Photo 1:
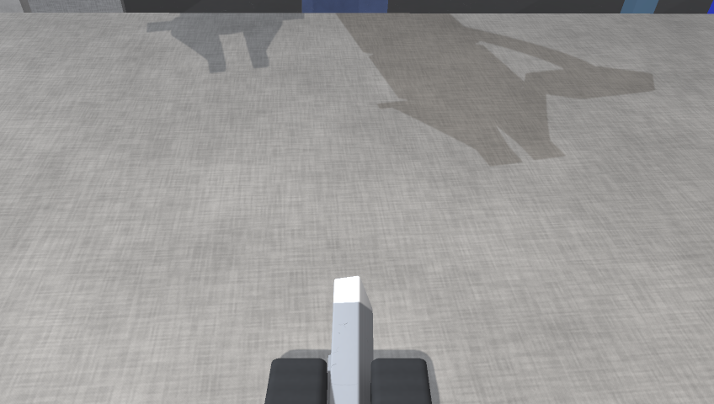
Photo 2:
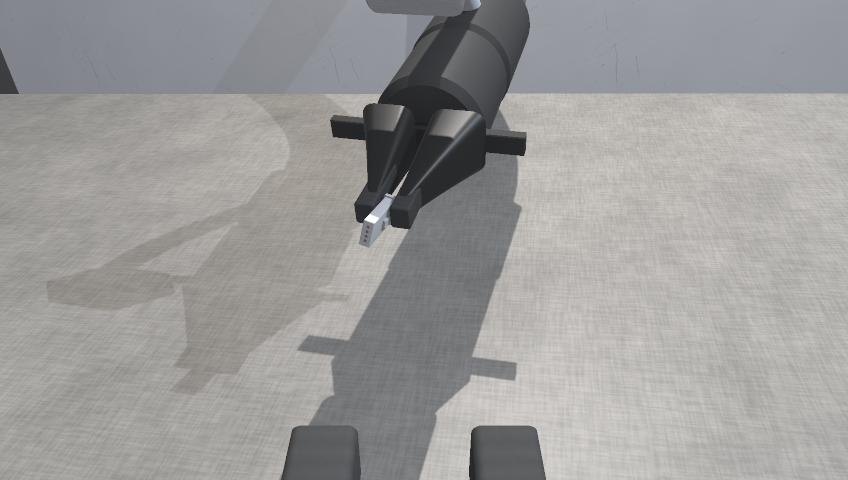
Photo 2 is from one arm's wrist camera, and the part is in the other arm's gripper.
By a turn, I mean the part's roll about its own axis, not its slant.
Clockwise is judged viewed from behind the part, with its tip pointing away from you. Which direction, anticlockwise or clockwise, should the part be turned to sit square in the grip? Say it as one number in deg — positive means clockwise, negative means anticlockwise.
13

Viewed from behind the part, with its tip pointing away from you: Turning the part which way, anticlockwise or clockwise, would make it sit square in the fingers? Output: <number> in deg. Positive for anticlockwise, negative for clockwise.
-13

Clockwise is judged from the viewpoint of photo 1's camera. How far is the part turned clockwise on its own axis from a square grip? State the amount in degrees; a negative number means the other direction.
-13

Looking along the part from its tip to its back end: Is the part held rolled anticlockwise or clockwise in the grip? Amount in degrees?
13° clockwise
